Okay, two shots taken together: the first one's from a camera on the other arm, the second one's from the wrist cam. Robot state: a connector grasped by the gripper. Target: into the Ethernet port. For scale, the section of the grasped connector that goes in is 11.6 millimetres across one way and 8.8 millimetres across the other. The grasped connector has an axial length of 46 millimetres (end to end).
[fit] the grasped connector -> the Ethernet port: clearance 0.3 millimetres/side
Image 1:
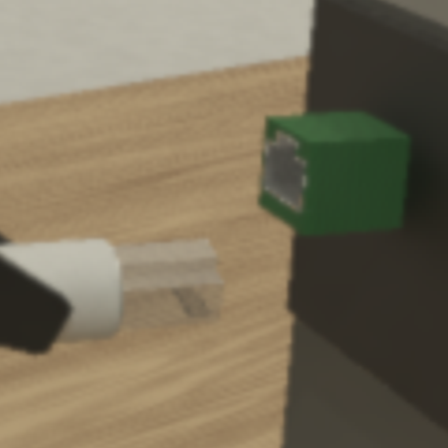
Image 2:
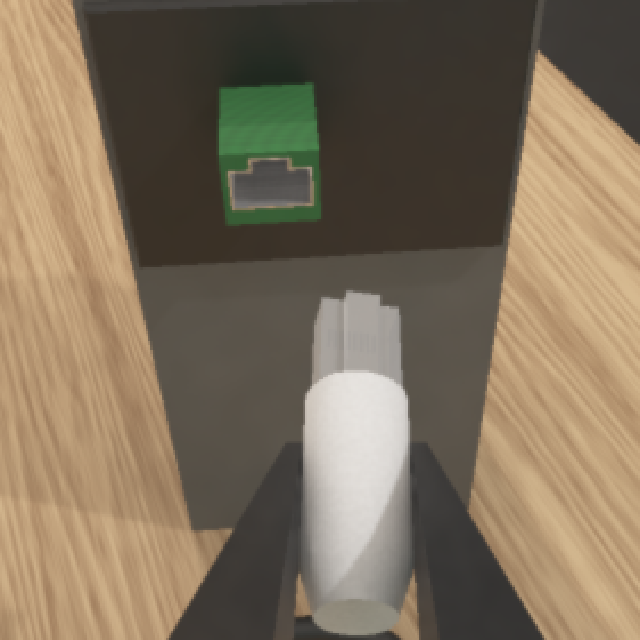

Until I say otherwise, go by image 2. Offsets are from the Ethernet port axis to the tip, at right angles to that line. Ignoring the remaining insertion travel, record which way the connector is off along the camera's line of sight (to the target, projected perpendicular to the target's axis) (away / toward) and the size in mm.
Away, 11.6 mm

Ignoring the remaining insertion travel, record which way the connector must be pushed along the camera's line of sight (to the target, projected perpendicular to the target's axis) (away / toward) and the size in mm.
Toward, 11.6 mm

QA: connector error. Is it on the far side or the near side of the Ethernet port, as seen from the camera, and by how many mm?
Far side, 11.6 mm

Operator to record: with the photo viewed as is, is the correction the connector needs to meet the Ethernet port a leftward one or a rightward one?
Leftward

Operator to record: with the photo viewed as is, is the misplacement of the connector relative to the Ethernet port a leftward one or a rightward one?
Rightward

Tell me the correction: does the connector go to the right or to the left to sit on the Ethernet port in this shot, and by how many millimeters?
To the left, 11.5 millimeters

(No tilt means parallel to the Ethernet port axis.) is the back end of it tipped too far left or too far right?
left

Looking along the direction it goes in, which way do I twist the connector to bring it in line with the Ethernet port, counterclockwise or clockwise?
Twist it 12° counterclockwise.

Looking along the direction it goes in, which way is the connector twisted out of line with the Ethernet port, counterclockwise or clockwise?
It's twisted 12° clockwise out of line.
